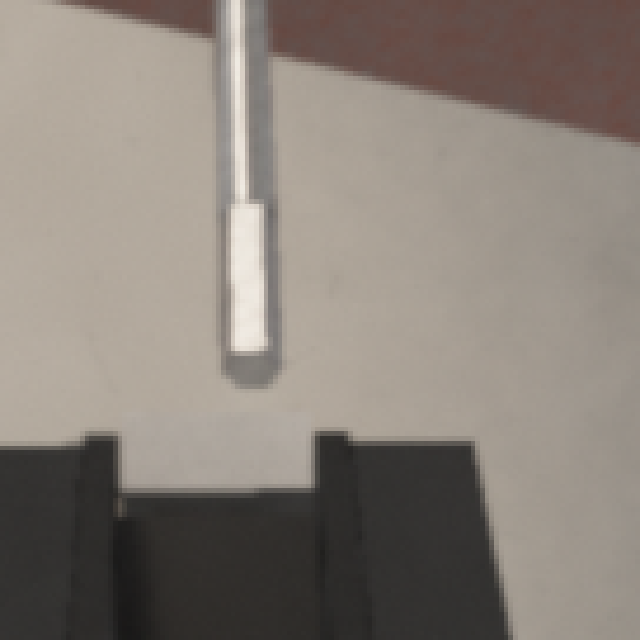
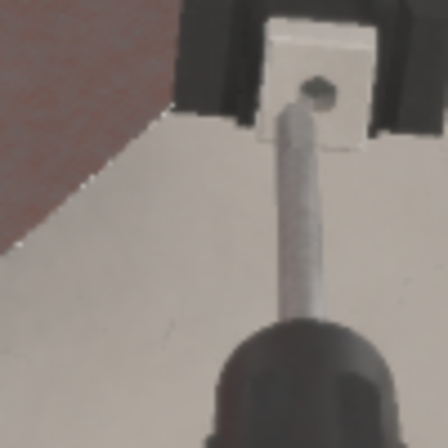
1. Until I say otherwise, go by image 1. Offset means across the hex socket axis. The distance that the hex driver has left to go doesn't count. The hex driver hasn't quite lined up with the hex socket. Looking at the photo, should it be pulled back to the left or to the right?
It should be pulled back to the left.
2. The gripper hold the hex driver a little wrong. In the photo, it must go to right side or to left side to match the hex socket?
Left side
